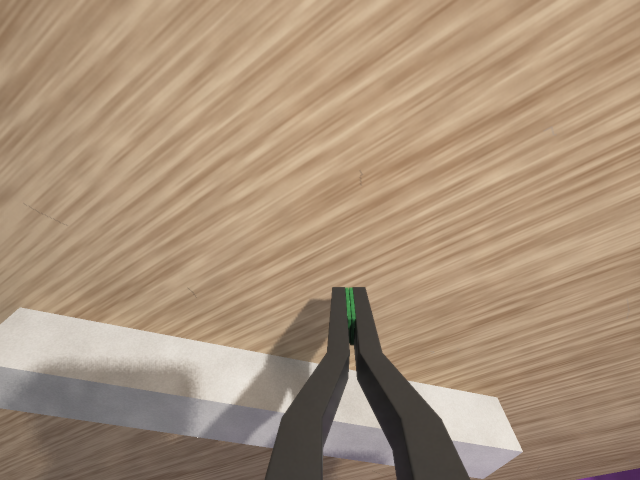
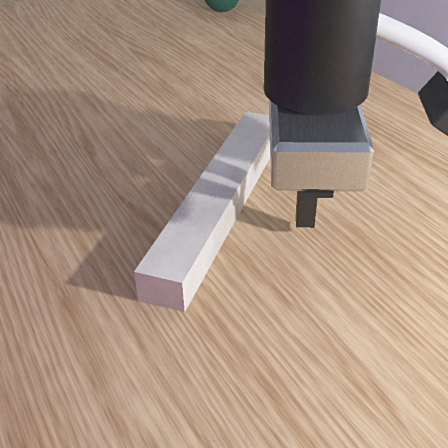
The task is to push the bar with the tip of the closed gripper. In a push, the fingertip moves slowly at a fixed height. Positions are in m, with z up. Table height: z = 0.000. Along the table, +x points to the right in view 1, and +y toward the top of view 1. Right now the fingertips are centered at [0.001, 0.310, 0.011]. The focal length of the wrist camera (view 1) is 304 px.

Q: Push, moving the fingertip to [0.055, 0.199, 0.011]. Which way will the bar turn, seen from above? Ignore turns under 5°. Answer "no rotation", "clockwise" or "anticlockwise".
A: clockwise

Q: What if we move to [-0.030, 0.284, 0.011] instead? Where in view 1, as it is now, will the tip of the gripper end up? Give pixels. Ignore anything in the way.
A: [272, 345]

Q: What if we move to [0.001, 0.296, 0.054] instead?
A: [354, 444]

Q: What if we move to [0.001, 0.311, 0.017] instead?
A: [349, 312]
